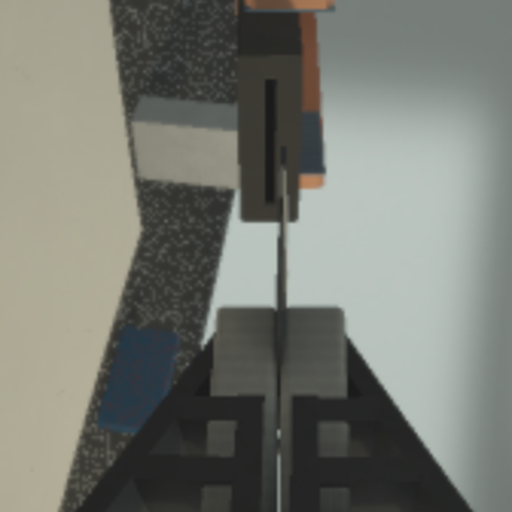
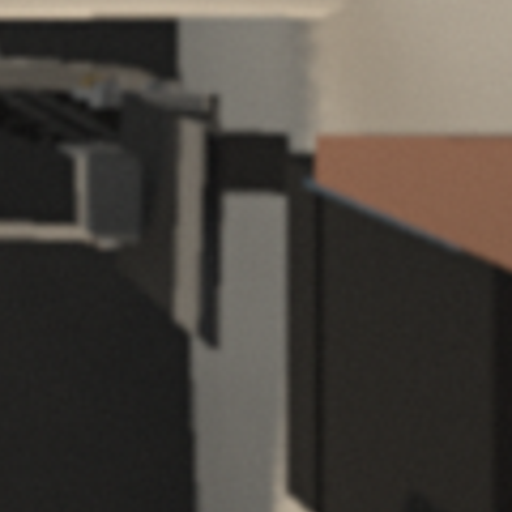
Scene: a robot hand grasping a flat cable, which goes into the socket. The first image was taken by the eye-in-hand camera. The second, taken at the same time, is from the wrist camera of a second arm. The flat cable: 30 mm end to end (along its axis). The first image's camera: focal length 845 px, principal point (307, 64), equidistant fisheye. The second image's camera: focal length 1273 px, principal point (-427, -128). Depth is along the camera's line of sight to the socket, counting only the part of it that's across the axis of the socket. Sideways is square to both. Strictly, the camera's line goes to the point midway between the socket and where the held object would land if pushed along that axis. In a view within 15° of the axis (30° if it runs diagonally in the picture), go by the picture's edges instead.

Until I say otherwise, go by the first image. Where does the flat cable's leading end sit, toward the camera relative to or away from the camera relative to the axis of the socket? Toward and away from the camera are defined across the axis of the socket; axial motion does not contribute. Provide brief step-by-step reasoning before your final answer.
The first image: leading end at (285, 215), socket at (269, 145)
The second image: leading end at (218, 242), socket at (336, 324)
Let g be the gap along the axis, d the offset away from the first image's camera, and s the offset to the right in the first image
s ≈ 1.9 mm
In the first image it looks 9.9 mm out along the axis: 0.62 g + 0.79 d - 0.01 s = 9.9
In the second image it looks 13.2 mm out along the axis: 0.57 g - 0.39 d + 0.72 s = 13.2
Solving: g = 19.1 mm, d = -2.4 mm
Answer: toward

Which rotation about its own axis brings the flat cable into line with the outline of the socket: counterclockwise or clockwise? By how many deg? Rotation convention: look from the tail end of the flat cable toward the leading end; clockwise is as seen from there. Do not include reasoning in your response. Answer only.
2 degrees clockwise

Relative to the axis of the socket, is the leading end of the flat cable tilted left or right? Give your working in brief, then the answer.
Leading end at (285, 215)
20 mm back along its center line: (281, 323)
If it were straight, that would be at (290, 324)
The difference has a component of 8.9 px left
At about 8.15 px/mm, that's 8.9 / 8.15 = 1.1 mm
Its tail end leans asin(1.1 / 20) = 3° that way, so its leading end points right
Answer: right
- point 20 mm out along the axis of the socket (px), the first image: (272, 232)
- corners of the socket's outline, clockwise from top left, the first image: (264, 79), (275, 79), (274, 203), (264, 203)
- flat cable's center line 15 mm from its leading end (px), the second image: (164, 207)
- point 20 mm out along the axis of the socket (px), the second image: (230, 261)
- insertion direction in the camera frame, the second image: [0.00, 0.00, -1.00]
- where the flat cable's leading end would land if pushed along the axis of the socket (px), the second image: (318, 299)
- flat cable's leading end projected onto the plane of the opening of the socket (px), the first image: (281, 133)
